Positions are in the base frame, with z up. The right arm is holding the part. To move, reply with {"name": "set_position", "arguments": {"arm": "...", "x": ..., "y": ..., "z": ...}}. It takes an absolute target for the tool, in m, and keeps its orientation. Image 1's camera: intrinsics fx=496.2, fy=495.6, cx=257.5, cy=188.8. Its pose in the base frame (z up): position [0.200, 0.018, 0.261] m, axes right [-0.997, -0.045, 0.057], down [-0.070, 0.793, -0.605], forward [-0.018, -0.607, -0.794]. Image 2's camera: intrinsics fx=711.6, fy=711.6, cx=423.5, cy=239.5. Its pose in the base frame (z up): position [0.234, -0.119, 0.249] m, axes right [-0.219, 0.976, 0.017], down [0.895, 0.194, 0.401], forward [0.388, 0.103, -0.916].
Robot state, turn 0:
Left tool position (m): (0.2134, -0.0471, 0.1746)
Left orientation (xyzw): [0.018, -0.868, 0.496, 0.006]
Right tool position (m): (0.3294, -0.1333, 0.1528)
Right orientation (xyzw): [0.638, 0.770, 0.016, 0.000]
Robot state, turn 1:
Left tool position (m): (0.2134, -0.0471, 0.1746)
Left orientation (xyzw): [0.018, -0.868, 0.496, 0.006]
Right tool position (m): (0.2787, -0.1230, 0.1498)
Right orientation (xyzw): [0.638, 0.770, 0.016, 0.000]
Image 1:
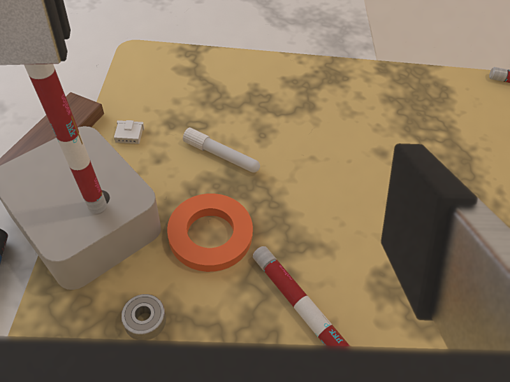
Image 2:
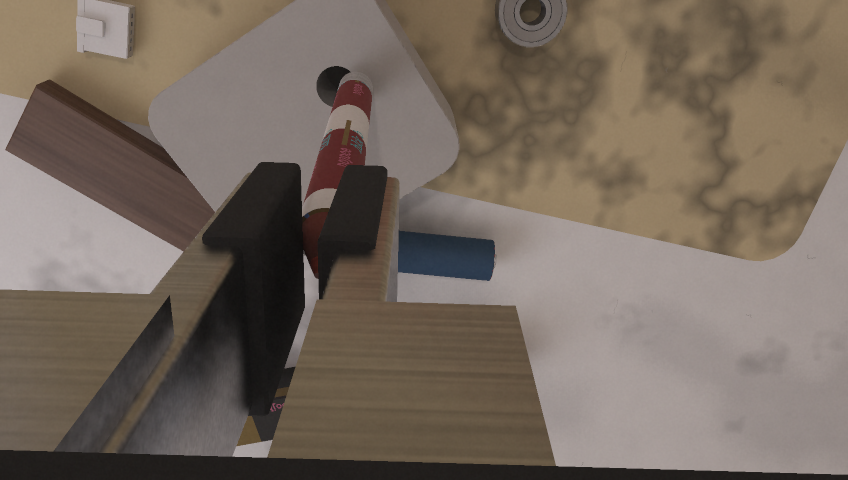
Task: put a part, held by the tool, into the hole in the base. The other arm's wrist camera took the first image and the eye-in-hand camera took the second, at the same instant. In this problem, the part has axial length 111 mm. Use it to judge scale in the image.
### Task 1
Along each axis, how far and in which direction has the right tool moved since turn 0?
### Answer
(-0.0507, 0.0103, -0.0030)
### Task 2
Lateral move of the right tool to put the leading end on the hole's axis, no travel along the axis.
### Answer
{"name": "set_position", "arguments": {"arm": "right", "x": 0.2797, "y": -0.1282, "z": 0.1498}}
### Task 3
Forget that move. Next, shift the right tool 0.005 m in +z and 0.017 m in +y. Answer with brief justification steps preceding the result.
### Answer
Now at (0.2787, -0.1230, 0.1498)
Move by (0.0000, 0.0170, 0.0050)
x: 0.2787 + 0.0000 = 0.2787
y: -0.1230 + 0.0170 = -0.1060
z: 0.1498 + 0.0050 = 0.1548
So: {"name": "set_position", "arguments": {"arm": "right", "x": 0.2787, "y": -0.1060, "z": 0.1548}}
